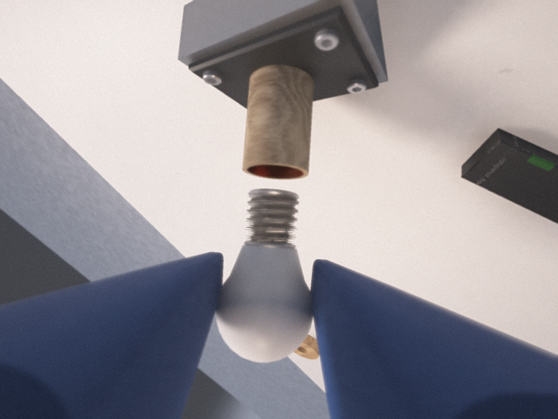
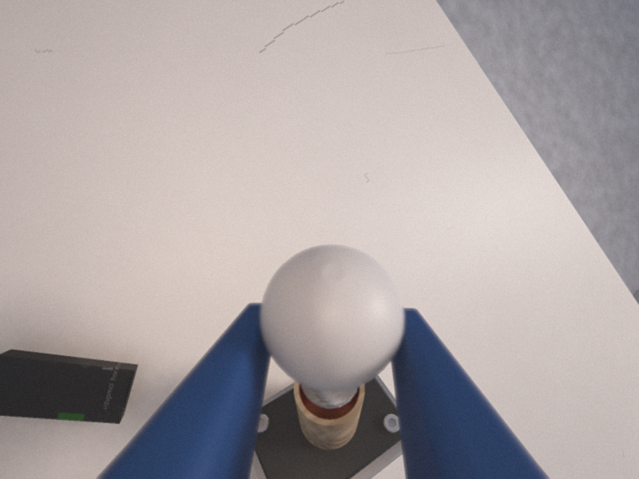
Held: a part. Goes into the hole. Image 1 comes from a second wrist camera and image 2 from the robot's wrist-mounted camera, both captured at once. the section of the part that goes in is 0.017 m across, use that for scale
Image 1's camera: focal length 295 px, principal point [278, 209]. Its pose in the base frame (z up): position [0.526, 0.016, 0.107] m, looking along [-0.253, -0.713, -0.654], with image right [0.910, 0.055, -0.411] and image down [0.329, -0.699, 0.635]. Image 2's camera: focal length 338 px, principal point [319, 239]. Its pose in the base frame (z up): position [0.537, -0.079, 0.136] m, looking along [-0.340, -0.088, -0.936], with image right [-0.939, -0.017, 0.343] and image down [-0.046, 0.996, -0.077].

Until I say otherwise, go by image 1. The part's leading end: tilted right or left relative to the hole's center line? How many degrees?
0°
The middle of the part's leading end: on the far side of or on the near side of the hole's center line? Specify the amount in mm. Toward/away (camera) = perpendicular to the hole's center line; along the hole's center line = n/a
0.3 mm to the near side
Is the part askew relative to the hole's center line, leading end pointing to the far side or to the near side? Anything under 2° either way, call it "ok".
ok
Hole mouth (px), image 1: [275, 172]
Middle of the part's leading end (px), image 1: [273, 193]
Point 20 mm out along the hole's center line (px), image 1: [271, 234]
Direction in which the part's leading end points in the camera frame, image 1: [0.07, -0.99, 0.12]
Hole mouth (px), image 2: [329, 386]
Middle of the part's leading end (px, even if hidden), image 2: [329, 378]
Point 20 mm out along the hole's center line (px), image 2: [329, 358]
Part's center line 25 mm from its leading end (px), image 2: [330, 338]
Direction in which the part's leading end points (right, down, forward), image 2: [0.01, 0.68, 0.73]
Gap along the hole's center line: 7.0 mm
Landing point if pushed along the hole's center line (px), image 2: [329, 387]
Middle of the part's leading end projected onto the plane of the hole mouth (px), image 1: [275, 172]
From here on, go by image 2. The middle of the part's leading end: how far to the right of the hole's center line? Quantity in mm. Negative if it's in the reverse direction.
0.0
